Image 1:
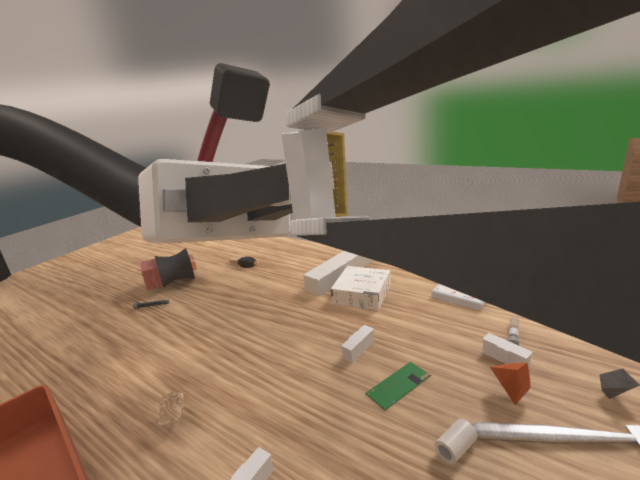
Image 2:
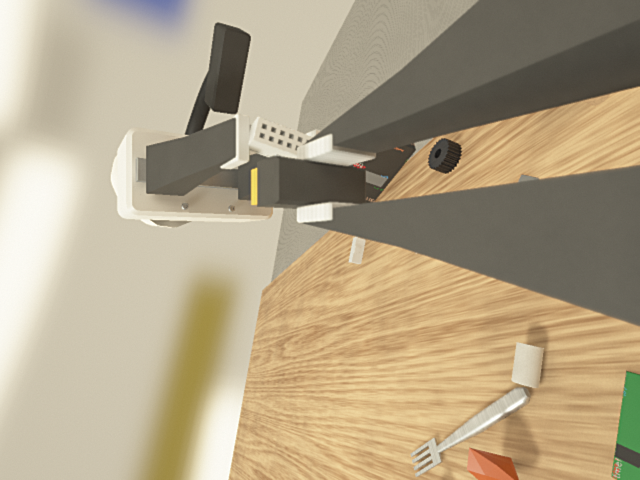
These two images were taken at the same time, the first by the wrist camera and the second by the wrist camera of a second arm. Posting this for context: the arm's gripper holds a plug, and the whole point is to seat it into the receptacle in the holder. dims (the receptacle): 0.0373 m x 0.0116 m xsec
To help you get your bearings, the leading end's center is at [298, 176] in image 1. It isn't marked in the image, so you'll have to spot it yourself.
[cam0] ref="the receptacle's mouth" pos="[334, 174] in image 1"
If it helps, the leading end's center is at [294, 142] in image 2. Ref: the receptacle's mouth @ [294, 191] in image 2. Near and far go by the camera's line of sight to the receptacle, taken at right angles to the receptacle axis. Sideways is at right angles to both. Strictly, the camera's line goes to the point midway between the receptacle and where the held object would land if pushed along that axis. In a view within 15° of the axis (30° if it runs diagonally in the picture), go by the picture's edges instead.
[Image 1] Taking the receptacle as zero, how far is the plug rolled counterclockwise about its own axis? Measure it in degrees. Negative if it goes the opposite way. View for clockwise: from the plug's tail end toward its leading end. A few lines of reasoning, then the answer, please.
Across its leading end, its midline runs from [292, 132] to [304, 217]
Matched to the receptacle, that would run from [301, 132] to [296, 218]
So it's rolled about 13° counterclockwise
Final answer: 13

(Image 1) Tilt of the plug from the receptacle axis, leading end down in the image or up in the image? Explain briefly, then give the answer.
Leading end at [298, 176]
10 mm back along its center line: [311, 178]
If it were straight, that would be at [311, 173]
The difference has a component of 4.9 px down in the image
At about 2.5 px/mm, that's 4.9 / 2.5 = 2.0 mm
Its tail end leans asin(2.0 / 10) = 12° that way, so its leading end points up in the image
Final answer: up

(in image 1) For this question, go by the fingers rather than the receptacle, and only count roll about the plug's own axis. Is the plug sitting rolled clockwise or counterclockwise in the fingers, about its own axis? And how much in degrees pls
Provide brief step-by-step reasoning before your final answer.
Across its leading end, its midline runs from [292, 132] to [304, 217]
Square in the fingers, that would run from [301, 132] to [296, 218]
So it's rolled about 13° counterclockwise
Final answer: 13 degrees counterclockwise

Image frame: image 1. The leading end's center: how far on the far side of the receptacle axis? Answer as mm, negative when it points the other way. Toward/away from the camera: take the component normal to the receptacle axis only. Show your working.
Image 1: leading end at [298, 176], receptacle at [334, 174]
Image 2: leading end at [294, 142], receptacle at [294, 191]
Let g be the gap along the axis, d the offset away from image 1's camera, and s the offset downward in image 1
s ≈ -2.9 mm
In image 1 it looks -15.1 mm out along the axis: 0.62 g + 0.78 d + 0.01 s = -15.1
In image 2 it looks -21.0 mm across the axis (down is positive): 0.88 d + 0.48 s = -21.0
Solving: g = 3.7 mm, d = -22.3 mm
Final answer: -22.3
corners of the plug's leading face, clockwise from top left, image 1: [280, 133], [303, 130], [314, 214], [293, 220]
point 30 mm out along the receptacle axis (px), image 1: [379, 163]
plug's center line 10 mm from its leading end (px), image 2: [287, 147]
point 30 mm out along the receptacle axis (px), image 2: [263, 197]
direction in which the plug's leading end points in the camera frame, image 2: [0.39, 0.00, -0.92]
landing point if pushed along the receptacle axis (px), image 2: [299, 140]
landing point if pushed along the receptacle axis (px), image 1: [293, 177]

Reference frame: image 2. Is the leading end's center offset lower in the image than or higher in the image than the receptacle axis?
higher

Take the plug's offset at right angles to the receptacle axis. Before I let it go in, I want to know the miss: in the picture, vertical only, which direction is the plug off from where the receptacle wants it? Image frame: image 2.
Up
